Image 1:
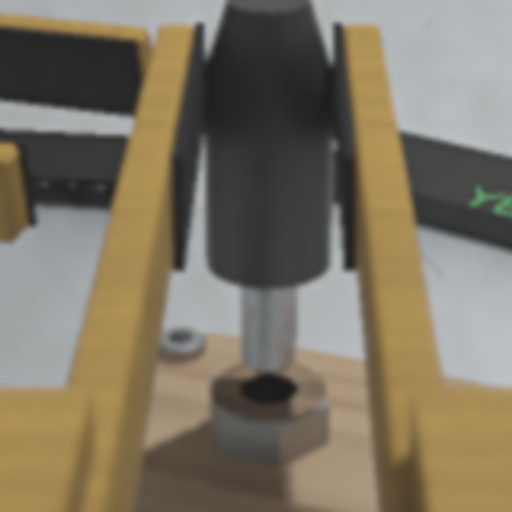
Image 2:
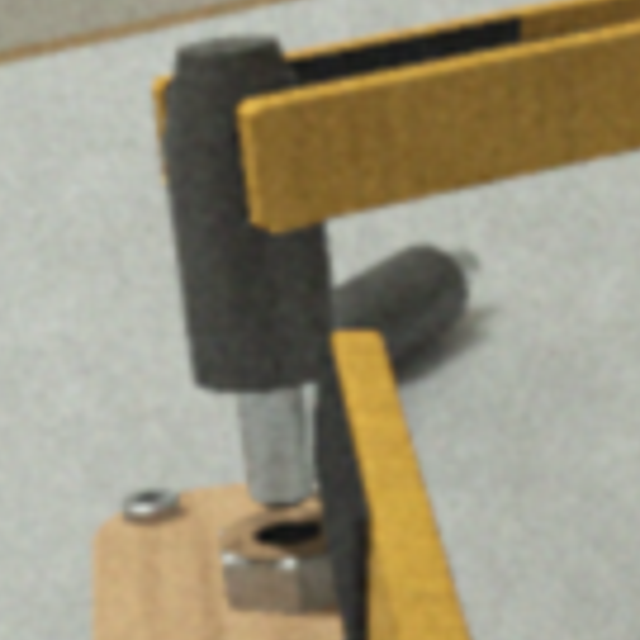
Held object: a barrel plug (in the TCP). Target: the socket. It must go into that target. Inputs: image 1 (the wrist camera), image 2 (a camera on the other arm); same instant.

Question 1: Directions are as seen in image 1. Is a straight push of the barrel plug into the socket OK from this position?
Yes. It's lined up and straight, so guide it straight in.

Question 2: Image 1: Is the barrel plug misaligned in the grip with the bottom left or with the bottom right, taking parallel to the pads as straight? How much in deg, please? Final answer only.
0.2 degrees left

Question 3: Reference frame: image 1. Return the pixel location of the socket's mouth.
(268, 389)

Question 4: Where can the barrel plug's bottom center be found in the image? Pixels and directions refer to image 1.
(268, 363)

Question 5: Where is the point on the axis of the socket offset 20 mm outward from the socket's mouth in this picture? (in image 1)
(268, 200)

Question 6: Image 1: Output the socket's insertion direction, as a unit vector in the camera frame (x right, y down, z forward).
[0.00, 0.97, 0.25]

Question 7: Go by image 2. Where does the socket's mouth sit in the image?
(287, 533)

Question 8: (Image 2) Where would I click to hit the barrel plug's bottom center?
(283, 500)

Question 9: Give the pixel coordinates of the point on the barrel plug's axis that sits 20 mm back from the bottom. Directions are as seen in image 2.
(253, 259)

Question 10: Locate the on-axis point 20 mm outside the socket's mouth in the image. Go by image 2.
(258, 294)

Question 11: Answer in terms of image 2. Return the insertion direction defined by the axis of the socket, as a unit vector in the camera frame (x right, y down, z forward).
[0.13, 0.97, 0.22]

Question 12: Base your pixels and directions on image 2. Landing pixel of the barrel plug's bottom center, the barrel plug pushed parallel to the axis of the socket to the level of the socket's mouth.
(287, 533)

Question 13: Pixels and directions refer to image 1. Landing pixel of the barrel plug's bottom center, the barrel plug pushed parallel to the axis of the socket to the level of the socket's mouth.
(268, 389)

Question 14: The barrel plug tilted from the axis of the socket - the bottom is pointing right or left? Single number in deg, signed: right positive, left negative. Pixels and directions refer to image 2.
0.1
